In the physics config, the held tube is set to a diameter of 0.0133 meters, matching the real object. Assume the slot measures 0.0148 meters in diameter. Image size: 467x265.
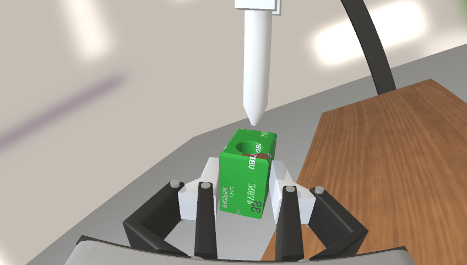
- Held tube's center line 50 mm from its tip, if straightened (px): (259, 33)
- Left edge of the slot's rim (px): (236, 146)
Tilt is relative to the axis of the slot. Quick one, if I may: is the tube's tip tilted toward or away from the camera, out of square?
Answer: Away
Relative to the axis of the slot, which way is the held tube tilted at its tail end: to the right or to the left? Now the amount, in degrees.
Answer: Left, 1°
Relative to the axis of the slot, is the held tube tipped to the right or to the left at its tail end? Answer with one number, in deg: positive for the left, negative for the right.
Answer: 1
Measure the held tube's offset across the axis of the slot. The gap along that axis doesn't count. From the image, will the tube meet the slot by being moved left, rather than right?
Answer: Yes
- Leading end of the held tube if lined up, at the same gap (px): (250, 129)
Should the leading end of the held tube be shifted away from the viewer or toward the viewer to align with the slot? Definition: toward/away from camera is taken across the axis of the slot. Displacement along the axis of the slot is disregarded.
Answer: Toward
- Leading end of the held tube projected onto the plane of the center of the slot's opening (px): (253, 141)
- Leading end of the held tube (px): (254, 124)
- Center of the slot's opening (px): (249, 147)
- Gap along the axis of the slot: 11.0 mm
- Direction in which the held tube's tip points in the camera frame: [0.00, 0.87, 0.49]
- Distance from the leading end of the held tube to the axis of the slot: 7.2 mm
